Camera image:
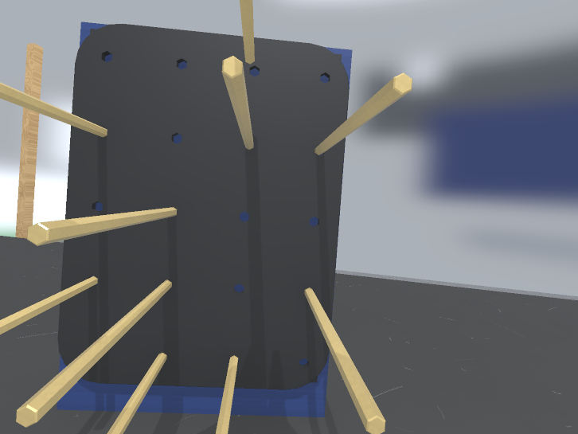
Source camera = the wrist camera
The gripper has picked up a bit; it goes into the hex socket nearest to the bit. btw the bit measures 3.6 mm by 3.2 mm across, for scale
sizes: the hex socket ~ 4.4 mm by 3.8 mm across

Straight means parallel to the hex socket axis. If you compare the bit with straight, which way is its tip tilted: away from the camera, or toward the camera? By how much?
Toward the camera, 2.5 degrees

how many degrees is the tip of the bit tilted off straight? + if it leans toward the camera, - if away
+2.5°

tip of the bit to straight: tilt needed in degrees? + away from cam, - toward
+2.5°

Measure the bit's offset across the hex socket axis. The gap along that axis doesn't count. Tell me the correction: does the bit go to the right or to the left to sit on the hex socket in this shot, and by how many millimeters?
To the right, 1 millimeter

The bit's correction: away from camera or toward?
Away from the camera.

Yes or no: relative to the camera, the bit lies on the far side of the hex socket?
No

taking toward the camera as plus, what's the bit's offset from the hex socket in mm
+2 mm
